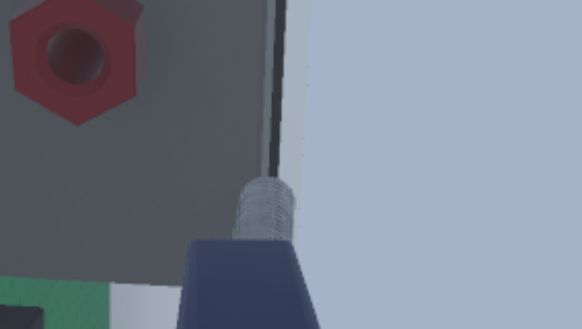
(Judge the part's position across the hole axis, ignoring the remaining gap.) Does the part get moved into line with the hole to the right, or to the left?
left
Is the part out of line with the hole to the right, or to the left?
right
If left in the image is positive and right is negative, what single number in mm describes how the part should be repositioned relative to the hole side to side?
+32 mm
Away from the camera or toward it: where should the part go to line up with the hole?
Toward it
